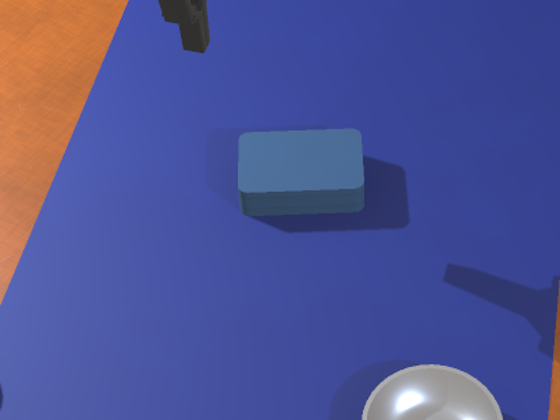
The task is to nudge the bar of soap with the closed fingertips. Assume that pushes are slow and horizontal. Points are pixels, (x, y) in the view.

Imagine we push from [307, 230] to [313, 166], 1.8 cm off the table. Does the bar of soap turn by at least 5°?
Yes.

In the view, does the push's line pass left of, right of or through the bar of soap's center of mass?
Right of it

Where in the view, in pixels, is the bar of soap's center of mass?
[301, 171]

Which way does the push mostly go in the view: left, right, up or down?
up
